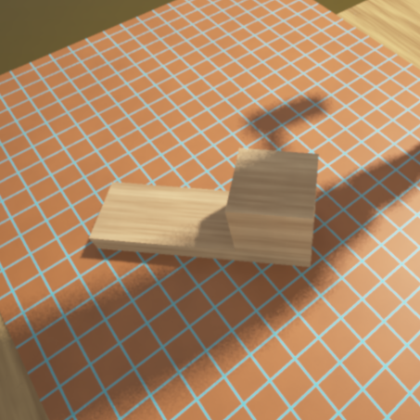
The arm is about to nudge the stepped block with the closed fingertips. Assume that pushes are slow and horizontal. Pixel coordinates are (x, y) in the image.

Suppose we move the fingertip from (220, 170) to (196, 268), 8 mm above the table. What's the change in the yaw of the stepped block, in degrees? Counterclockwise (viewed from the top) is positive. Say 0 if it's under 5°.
52
